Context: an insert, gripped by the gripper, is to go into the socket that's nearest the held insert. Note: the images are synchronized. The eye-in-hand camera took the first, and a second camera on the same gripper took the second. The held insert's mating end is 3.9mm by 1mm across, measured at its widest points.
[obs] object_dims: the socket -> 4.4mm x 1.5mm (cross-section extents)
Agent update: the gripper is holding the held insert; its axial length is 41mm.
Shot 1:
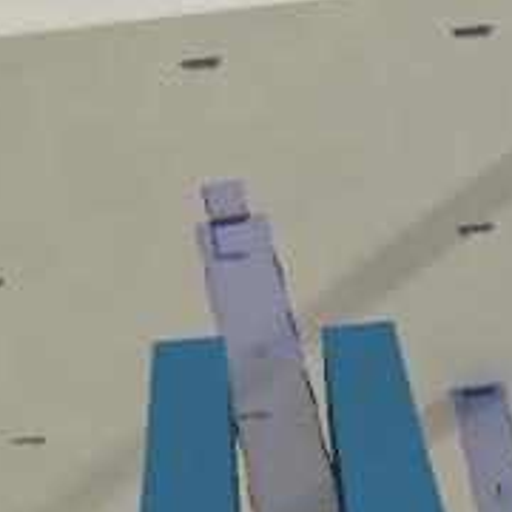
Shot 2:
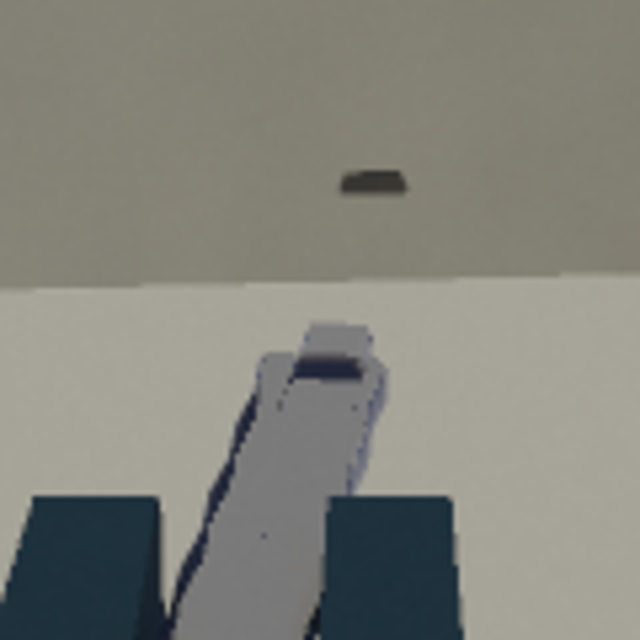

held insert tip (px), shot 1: [221, 185]
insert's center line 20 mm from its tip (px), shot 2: [284, 497]
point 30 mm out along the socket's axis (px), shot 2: [361, 388]
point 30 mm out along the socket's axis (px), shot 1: [210, 253]

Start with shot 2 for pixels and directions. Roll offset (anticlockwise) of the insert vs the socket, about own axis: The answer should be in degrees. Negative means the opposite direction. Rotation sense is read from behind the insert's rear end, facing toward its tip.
-2
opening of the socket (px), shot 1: [200, 64]
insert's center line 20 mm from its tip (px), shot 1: [255, 330]
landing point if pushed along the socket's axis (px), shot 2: [349, 192]

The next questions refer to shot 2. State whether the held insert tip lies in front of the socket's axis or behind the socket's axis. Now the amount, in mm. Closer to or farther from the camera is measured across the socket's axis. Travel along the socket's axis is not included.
0.8 mm behind
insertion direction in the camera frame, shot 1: [-0.05, -0.63, 0.77]

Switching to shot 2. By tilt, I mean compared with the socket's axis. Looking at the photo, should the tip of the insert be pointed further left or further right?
It should be pointed further left.

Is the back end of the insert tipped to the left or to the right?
left
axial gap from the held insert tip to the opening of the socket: 21.2 mm
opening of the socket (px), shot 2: [373, 182]
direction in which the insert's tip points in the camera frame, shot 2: [0.11, -0.21, 0.97]
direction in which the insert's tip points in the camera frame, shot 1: [-0.15, -0.62, 0.77]
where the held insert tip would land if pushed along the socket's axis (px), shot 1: [213, 58]
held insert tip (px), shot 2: [339, 331]

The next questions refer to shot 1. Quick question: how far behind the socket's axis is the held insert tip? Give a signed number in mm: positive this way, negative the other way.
-0.7

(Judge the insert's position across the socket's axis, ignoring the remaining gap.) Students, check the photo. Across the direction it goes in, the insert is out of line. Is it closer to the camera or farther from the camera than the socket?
Closer
